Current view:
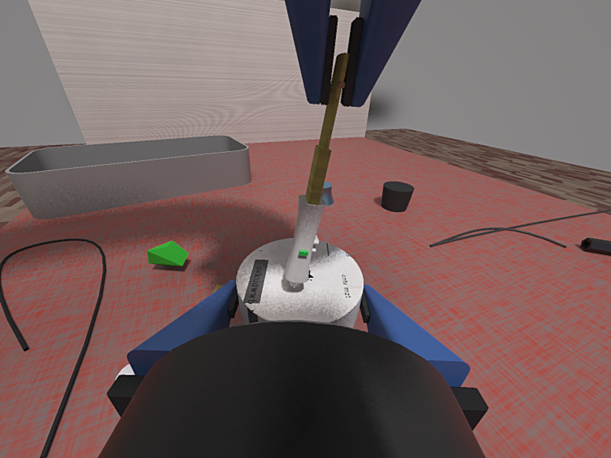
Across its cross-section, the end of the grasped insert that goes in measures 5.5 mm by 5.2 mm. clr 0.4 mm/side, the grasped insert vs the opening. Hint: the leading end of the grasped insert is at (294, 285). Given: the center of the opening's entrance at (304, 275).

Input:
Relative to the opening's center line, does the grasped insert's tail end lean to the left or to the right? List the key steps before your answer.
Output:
Tip at (294, 285)
50 mm back along its center line: (321, 156)
If it were straight, that would be at (295, 157)
The difference has a component of 25.8 px to the right
At about 3.41 px/mm, that's 25.8 / 3.41 = 7.6 mm
Its tail end leans asin(7.6 / 50) = 9° that way, so its tip points to the left
=> right

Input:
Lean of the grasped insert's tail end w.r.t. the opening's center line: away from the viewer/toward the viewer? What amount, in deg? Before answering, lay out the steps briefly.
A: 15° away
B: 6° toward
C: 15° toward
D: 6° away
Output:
If it were straight, the grasped insert would be seen about 45° from end-on
It's seen about 51° from end-on
Its tail end leans 51 - 45 = 6° away from the viewer, so its tip points toward the viewer
=> D

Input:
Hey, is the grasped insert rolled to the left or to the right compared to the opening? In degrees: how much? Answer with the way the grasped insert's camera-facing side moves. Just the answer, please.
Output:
right, 6°

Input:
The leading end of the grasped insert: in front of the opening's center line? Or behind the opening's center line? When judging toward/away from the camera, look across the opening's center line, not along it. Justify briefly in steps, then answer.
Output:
Tip at (294, 285), opening at (304, 275)
Gap along the axis ≈ 3.0 mm
Pushed straight in, it lands at (293, 290)
Its miss has a component of 16.0 px toward the viewer
Scale that way ≈ 1.73 px/mm
Offset = 16.0 / 1.73 = 9.2 mm
=> in front

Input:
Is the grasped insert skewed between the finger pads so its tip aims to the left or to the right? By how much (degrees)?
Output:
left, 6°

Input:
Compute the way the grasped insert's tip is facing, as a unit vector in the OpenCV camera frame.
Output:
[-0.17, 0.89, 0.42]

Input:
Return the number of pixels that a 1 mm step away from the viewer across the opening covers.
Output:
1.6

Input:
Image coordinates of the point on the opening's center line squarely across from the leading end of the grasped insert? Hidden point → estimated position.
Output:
(305, 269)
